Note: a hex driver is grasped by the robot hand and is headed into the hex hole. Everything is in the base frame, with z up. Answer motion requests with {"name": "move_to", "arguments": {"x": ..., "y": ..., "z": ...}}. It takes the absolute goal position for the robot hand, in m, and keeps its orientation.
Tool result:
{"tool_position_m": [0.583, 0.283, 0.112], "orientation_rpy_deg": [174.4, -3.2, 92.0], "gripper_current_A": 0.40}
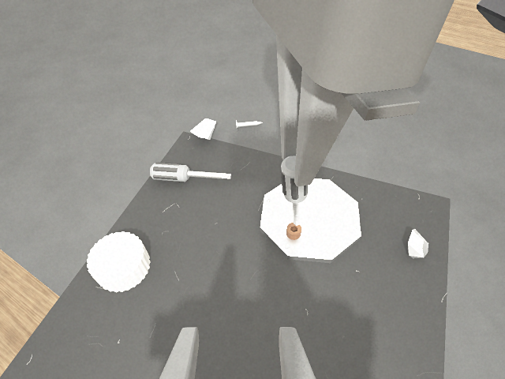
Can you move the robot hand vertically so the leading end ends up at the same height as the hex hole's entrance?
{"name": "move_to", "arguments": {"x": 0.583, "y": 0.283, "z": 0.096}}
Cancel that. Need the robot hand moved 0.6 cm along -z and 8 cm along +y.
{"name": "move_to", "arguments": {"x": 0.583, "y": 0.363, "z": 0.106}}
